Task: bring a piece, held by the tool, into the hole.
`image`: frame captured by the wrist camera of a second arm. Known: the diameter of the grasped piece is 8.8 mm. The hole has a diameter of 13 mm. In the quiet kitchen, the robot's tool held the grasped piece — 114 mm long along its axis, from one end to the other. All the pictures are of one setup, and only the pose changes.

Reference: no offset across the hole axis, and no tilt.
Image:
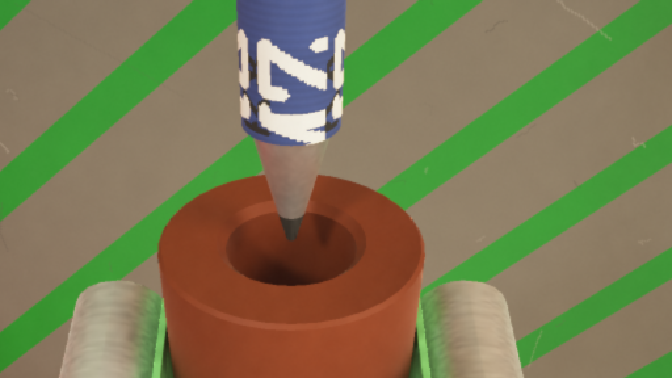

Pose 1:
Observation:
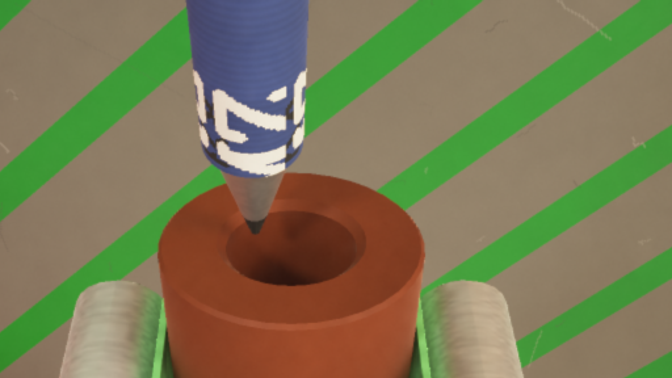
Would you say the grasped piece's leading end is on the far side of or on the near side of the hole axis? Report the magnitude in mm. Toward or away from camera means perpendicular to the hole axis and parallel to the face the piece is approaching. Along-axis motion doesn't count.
1.1 mm to the far side

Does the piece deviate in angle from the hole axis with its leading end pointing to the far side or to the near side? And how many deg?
16.7° to the far side

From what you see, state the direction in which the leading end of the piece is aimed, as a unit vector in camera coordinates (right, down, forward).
[-0.02, 0.53, 0.85]

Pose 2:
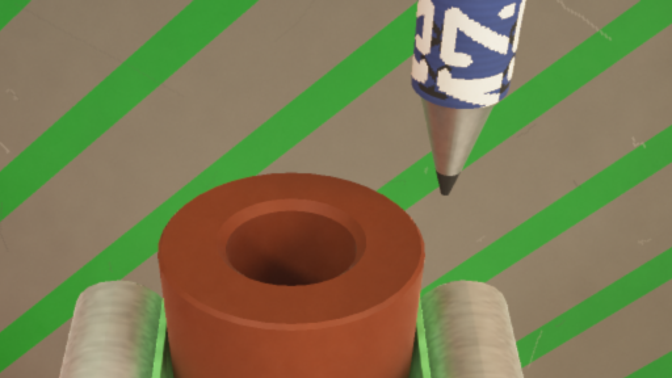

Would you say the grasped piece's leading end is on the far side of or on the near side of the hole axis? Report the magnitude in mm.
7.2 mm to the far side

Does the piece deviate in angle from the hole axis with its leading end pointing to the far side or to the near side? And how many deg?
5.9° to the far side

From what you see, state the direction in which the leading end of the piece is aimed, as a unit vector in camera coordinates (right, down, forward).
[0.03, 0.68, 0.73]
